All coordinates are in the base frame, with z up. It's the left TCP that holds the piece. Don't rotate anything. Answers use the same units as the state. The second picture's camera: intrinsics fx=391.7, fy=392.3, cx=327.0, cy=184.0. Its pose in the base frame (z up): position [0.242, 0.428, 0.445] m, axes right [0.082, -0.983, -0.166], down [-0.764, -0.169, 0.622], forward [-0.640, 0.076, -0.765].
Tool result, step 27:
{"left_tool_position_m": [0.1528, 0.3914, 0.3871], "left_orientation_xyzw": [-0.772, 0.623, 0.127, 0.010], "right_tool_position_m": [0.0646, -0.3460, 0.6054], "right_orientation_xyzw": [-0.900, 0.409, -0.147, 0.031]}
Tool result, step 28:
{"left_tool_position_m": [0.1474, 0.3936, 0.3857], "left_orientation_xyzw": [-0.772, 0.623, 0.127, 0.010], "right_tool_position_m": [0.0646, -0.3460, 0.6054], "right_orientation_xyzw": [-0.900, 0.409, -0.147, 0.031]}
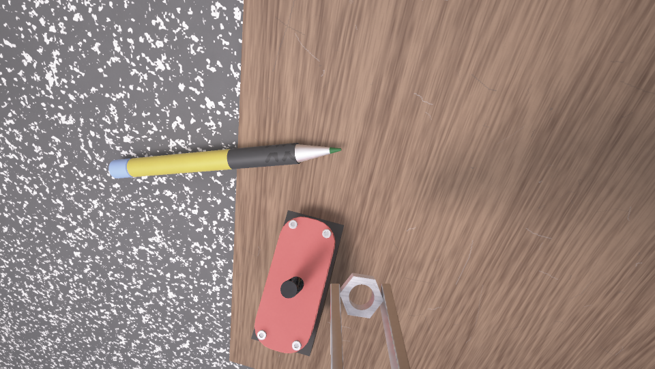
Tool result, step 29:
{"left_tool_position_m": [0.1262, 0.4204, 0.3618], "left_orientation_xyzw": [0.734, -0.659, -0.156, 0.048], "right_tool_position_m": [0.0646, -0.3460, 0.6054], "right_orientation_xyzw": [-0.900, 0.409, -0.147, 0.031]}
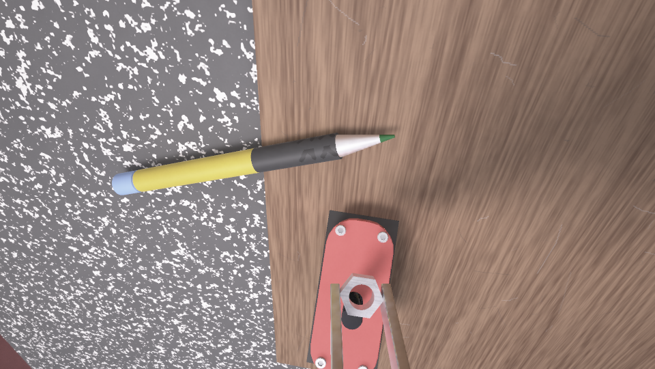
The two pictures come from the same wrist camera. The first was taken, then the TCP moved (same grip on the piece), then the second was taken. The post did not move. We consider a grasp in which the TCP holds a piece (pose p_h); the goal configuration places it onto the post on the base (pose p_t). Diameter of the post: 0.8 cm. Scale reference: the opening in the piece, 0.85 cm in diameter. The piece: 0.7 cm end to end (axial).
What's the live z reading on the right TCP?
0.6054
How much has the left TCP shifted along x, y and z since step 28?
[-0.0212, 0.0268, -0.0239]
